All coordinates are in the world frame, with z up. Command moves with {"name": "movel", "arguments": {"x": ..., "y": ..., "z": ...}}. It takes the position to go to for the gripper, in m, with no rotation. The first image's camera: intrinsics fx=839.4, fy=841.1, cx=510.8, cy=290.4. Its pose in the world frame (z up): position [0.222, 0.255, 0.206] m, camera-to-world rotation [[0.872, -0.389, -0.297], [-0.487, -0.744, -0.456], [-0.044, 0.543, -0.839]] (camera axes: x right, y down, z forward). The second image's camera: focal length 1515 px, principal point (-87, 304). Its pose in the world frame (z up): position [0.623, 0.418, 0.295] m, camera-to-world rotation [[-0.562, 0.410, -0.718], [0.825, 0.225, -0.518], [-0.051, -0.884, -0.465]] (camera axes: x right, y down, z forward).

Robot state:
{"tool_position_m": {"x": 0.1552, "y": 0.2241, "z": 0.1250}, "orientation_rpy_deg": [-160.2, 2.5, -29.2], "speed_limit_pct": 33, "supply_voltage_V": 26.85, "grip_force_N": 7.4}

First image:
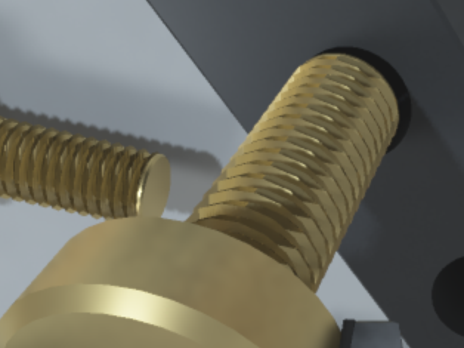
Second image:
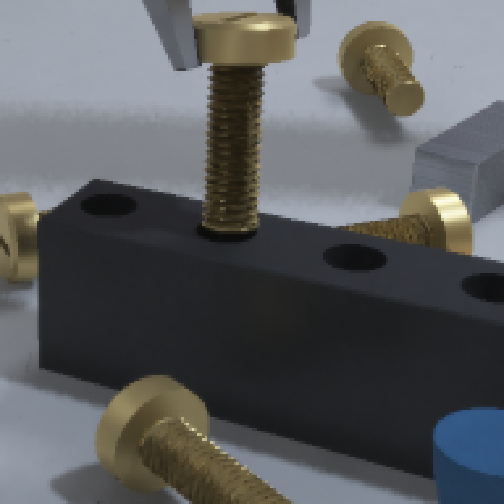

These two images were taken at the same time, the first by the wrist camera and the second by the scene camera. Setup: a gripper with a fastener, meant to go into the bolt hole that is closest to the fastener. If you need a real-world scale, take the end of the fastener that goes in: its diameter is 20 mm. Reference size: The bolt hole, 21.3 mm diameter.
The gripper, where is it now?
{"x": 0.1552, "y": 0.2241, "z": 0.1250}
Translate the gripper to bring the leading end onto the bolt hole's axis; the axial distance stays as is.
{"name": "movel", "arguments": {"x": 0.1552, "y": 0.2227, "z": 0.1250}}
